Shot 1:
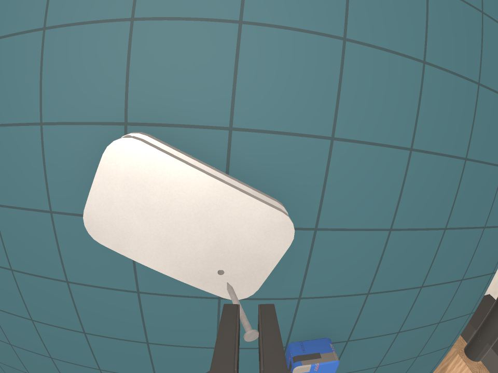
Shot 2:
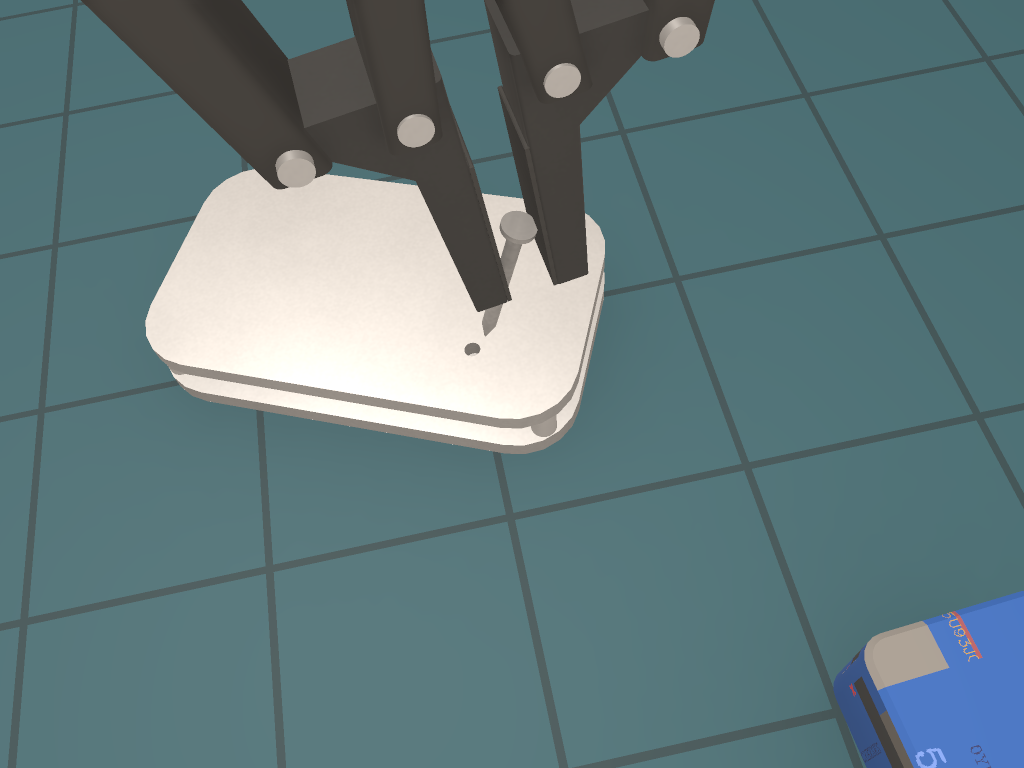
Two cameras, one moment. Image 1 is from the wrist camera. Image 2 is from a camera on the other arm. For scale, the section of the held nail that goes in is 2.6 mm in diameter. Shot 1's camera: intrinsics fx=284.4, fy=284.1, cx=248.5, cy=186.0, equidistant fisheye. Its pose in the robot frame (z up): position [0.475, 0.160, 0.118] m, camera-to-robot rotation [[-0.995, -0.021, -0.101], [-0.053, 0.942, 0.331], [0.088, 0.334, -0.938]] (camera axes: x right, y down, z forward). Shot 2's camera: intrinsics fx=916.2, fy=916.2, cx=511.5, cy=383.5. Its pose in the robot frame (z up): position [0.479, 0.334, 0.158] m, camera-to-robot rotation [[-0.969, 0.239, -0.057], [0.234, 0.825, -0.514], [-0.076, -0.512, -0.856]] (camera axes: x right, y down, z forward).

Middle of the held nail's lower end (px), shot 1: (227, 282)
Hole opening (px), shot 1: (220, 272)
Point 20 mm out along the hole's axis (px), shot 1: (221, 302)
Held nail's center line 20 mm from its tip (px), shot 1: (242, 315)
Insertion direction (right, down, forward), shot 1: [-0.09, -0.33, 0.94]
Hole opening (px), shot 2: (472, 349)
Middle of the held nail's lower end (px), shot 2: (485, 335)
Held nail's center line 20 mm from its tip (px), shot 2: (505, 268)
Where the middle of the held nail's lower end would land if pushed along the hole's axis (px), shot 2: (488, 352)
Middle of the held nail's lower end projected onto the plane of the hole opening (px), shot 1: (227, 275)
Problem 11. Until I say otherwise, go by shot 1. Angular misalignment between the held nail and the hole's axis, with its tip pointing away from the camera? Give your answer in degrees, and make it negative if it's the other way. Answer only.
-4
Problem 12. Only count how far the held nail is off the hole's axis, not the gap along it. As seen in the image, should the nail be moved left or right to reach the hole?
Left
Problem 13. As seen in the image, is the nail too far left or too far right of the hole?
Too far right
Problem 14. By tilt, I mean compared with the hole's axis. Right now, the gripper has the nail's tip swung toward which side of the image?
Left
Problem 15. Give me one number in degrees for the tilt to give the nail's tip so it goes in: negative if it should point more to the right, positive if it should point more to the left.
-15°
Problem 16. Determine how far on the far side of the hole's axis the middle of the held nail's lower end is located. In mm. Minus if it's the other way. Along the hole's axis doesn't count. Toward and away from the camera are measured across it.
1.5
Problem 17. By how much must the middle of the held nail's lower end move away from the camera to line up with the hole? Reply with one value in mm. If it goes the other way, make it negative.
-1.5
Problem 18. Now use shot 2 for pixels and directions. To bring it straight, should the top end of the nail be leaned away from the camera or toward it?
Lean it 3 degrees away from the camera.
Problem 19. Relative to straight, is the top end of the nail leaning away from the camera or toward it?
It leans 3 degrees toward the camera.
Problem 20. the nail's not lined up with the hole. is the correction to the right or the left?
to the left
